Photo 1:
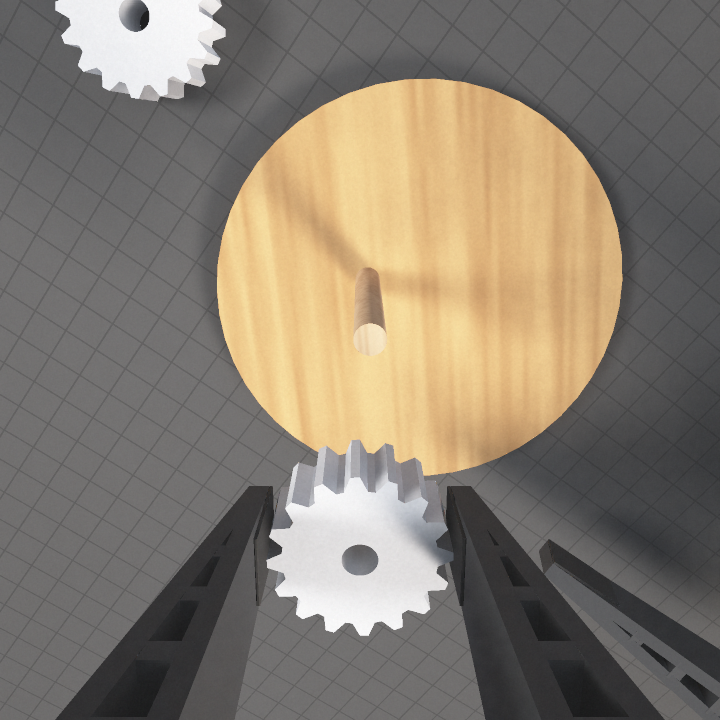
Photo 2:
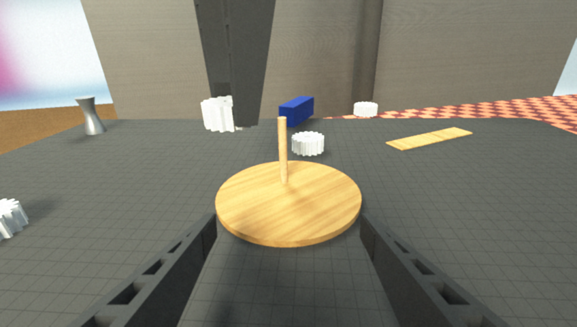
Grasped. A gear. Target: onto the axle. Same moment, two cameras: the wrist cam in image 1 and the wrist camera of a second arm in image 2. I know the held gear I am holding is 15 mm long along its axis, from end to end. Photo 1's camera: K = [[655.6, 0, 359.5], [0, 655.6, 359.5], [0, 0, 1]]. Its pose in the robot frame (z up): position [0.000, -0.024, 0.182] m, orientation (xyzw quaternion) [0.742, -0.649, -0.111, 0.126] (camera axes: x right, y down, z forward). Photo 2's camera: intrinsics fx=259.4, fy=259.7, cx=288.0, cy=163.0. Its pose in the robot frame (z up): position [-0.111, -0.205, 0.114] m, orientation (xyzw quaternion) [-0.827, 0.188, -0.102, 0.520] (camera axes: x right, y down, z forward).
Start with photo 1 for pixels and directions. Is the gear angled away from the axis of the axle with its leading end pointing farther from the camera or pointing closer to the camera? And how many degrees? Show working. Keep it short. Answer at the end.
Leading end at (360,515)
10 mm back along its center line: (359,543)
If it were straight, that would be at (359,543)
The difference has a component of 0.0 px farther from the camera
At about 4.32 px/mm, that's 0.0 / 4.32 = 0.0 mm
Its tail end leans asin(0.0 / 10) = 0° that way
Final answer: 0°
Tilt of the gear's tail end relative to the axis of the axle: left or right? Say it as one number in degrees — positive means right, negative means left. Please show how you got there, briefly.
Leading end at (360,515)
10 mm back along its center line: (359,543)
If it were straight, that would be at (359,543)
The difference has a component of 0.0 px left
At about 5.08 px/mm, that's 0.0 / 5.08 = 0.0 mm
Its tail end leans asin(0.0 / 10) = 0° that way
Final answer: 0
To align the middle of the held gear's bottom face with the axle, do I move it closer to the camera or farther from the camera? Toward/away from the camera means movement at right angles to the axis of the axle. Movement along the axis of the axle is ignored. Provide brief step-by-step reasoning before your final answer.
Photo 1: leading end at (360,515), axle at (370,339)
Photo 2: leading end at (232,123), axle at (281,117)
Let g be the gap along the axis, d the offset away from photo 1's camera, and s the offset to the right in photo 1
s ≈ -2.6 mm
In photo 1 it looks 36.9 mm out along the axis: 0.3 g + 0.95 d + 0.03 s = 36.9
In photo 2 it looks -2.6 mm out along the axis: 0.96 g - 0.14 d - 0.23 s = -2.6
Solving: g = 2.2 mm, d = 38.2 mm
Final answer: closer
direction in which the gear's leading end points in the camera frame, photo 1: [0.00, -0.33, 0.94]
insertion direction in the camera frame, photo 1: [0.00, -0.33, 0.94]
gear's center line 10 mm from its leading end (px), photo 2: (230,108)
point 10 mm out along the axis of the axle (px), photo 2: (281,104)
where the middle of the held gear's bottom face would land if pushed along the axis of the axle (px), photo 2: (232,126)
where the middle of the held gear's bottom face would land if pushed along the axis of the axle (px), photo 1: (360,509)
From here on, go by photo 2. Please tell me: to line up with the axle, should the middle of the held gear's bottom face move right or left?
right
